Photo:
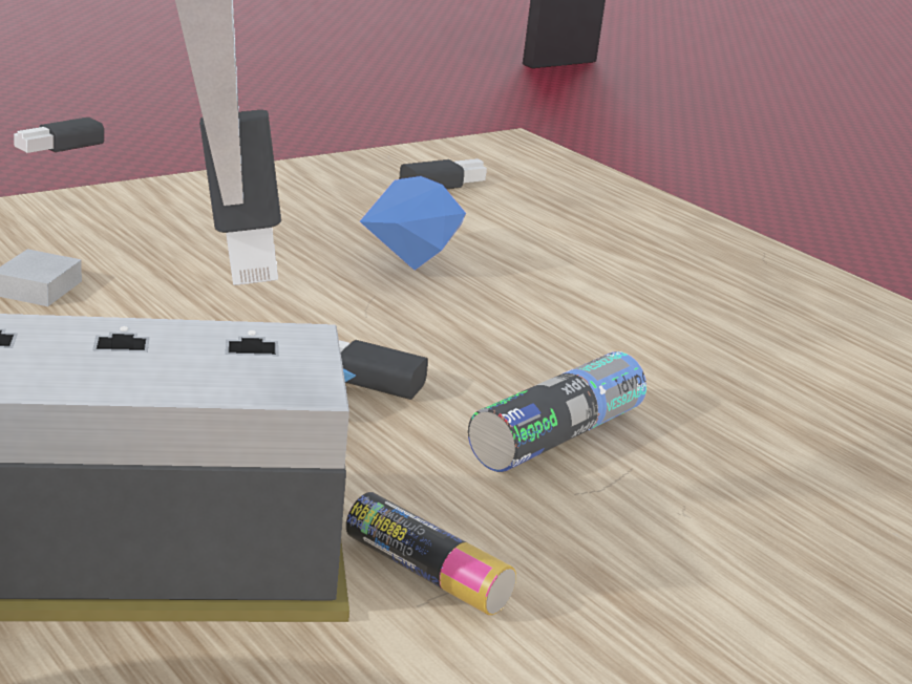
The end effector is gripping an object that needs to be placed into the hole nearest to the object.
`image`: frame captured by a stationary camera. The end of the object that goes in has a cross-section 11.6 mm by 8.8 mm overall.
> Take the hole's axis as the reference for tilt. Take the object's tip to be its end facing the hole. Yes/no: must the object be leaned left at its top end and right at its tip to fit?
no
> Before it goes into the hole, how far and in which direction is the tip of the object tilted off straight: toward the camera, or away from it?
3.5° toward the camera
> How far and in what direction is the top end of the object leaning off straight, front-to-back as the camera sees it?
3.5° away from the camera
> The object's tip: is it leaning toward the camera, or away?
toward
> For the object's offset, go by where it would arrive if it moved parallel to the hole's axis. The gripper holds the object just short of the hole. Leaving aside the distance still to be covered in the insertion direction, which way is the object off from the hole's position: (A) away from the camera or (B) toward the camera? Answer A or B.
A
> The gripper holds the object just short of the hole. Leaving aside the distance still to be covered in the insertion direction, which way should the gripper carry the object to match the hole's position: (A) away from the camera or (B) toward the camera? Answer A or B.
B
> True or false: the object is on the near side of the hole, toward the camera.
False
